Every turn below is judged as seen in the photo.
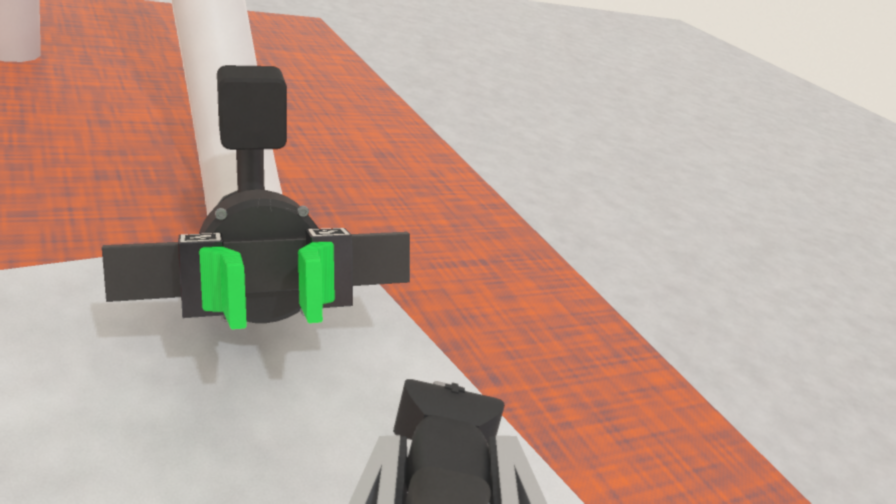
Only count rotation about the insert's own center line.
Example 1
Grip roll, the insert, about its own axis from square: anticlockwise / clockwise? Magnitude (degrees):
clockwise, 13°
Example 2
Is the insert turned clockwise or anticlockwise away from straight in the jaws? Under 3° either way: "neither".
clockwise
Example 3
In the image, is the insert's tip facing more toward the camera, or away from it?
away
